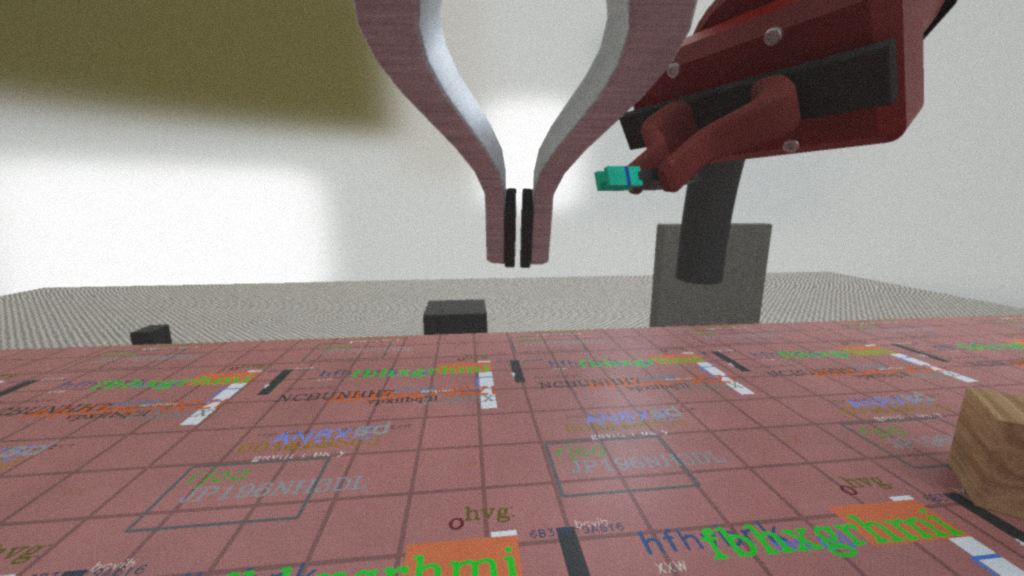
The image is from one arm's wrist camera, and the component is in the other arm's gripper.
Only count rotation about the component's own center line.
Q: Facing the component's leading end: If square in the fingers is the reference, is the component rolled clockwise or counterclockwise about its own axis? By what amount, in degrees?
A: counterclockwise, 14 degrees

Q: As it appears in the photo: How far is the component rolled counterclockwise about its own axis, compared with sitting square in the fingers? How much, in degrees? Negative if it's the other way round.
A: 14

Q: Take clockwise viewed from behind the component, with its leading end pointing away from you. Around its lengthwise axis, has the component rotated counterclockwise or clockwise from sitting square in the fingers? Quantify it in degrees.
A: clockwise, 14 degrees

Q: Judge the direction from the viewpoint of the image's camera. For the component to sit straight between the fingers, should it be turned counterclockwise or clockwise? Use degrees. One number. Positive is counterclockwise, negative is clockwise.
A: -14

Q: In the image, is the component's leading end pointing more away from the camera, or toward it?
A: toward
